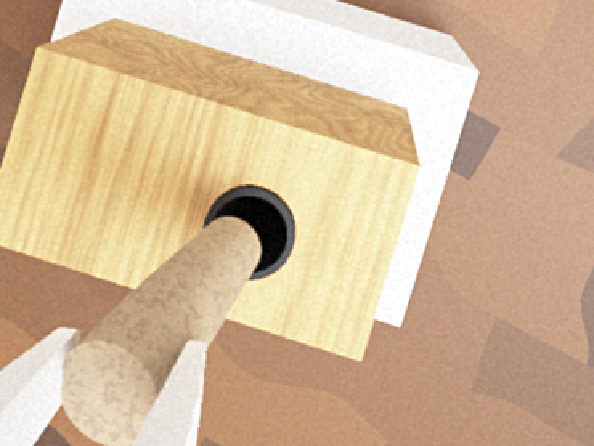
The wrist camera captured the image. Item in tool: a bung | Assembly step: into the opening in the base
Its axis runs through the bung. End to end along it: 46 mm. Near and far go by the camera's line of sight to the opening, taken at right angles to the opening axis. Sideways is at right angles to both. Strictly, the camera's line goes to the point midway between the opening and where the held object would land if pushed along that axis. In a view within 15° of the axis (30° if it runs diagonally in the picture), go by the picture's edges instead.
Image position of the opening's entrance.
[248, 234]

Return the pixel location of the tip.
[231, 246]

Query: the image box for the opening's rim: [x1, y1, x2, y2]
[210, 195, 287, 272]

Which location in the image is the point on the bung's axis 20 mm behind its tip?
[186, 299]

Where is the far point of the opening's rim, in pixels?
[234, 270]

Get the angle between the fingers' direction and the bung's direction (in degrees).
17.5

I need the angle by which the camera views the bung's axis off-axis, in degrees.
34.1

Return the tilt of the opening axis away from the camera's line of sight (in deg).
21.0

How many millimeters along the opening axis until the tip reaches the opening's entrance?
10.8 mm

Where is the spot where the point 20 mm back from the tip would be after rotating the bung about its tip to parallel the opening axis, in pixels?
[213, 290]

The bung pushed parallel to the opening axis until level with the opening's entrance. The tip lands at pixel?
[240, 226]

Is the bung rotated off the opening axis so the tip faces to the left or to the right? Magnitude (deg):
10.5° right

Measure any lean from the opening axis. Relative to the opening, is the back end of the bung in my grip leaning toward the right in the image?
No

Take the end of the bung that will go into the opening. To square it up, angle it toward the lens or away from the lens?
Away from the lens

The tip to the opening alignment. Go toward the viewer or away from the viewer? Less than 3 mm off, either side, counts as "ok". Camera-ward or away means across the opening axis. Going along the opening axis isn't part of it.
ok

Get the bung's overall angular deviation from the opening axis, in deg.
14.8
